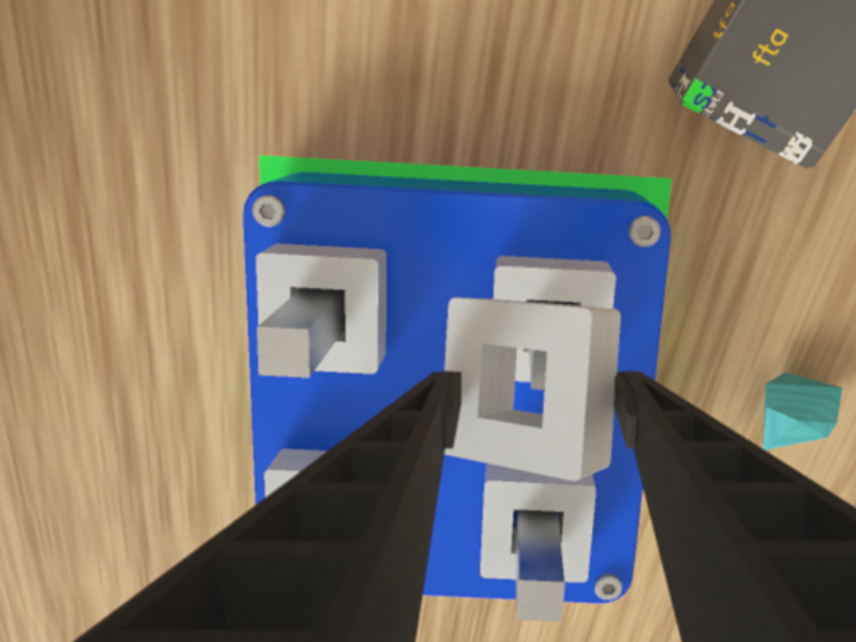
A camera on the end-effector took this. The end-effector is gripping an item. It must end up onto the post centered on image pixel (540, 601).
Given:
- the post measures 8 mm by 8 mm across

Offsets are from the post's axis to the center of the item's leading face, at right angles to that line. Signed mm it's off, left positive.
-3.1 mm
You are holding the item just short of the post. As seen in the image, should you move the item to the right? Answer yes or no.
No
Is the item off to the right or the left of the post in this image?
The right
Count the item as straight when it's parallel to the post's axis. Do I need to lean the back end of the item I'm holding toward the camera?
No.
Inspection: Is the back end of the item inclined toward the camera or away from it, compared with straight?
The back end is inclined 18° toward the camera.
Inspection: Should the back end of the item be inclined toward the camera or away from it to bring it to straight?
The back end should be inclined 18° away from the camera.
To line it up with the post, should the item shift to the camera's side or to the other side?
the other side
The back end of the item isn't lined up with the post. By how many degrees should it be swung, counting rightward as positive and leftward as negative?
+29°
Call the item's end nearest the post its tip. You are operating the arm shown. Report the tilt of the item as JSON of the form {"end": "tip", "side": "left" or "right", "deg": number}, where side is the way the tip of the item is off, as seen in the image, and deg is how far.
{"end": "tip", "side": "right", "deg": 29}
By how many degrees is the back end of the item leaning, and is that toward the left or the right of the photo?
29°, toward the left.
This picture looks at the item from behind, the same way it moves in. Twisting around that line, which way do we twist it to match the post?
Clockwise.
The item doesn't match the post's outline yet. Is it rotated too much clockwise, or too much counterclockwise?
It's rotated too much counterclockwise.
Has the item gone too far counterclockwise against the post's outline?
Yes
